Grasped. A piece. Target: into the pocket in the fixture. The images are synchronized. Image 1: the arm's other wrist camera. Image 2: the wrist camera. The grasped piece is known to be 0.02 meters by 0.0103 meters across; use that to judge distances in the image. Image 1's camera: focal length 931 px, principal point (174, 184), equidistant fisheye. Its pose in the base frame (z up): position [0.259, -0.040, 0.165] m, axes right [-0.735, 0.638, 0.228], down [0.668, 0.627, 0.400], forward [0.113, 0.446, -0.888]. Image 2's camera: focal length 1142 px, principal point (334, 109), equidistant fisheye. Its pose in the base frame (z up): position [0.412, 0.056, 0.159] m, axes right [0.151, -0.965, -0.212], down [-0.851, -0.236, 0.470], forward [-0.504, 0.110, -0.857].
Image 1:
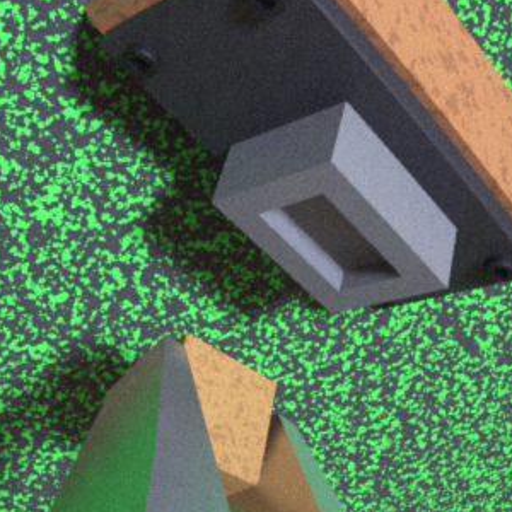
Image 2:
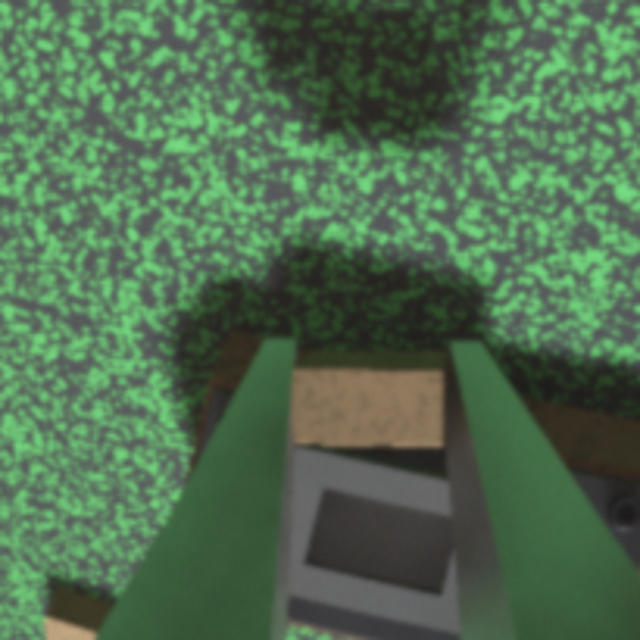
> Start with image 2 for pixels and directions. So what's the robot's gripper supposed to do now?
Tilt the piece's rear end 7° toward the top of the picture, pivoting on its leading end. Roll it 12° clockwise, as seen from its rear end. Shift the piece 26.7 mm toward the bottom of the picture. Then slide it straight in.
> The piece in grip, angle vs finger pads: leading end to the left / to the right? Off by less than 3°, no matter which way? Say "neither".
Right
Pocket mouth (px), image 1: (331, 246)
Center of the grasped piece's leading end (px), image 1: (215, 367)
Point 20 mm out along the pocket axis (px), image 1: (305, 348)
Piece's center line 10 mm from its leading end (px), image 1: (204, 415)
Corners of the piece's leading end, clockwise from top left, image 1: (154, 351), (187, 331), (276, 382), (241, 399)
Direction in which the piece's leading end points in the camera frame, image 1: [0.21, -0.72, 0.66]
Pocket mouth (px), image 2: (381, 542)
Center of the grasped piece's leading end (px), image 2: (378, 385)
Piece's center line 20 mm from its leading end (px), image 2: (367, 406)
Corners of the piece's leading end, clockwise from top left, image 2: (312, 350), (445, 351), (445, 419), (311, 417)
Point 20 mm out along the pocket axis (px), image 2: (376, 564)
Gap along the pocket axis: 16.1 mm
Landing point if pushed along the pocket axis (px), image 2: (382, 382)
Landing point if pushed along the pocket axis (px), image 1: (239, 293)
